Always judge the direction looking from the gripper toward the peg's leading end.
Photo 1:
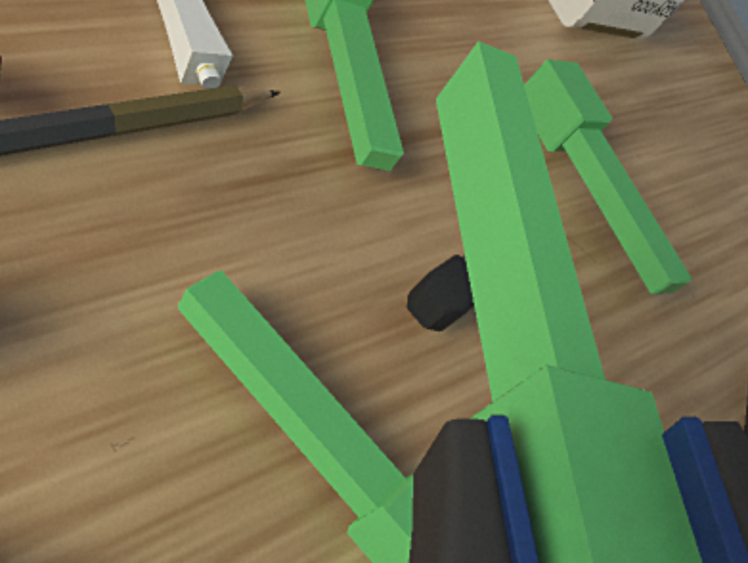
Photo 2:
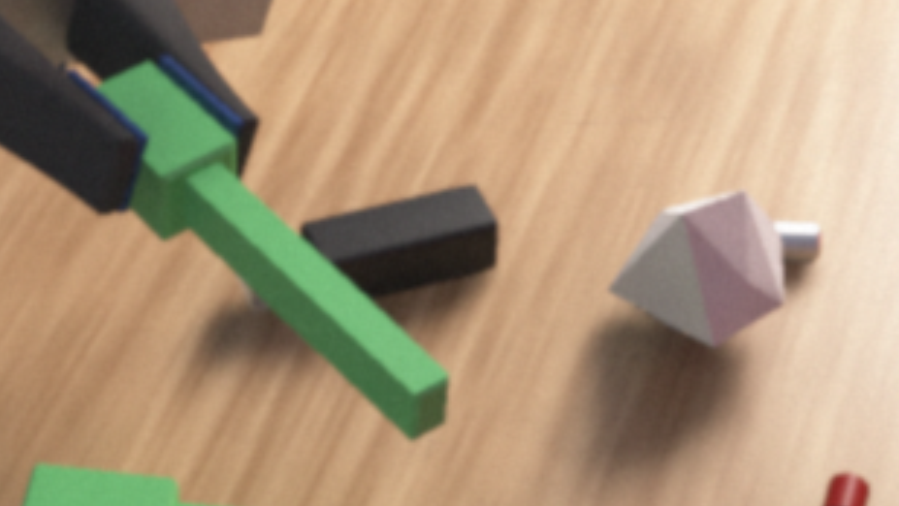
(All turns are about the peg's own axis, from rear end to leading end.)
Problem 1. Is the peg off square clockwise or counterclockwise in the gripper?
clockwise
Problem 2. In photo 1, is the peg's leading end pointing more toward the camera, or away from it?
away
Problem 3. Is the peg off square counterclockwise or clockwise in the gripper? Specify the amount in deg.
19.5° clockwise
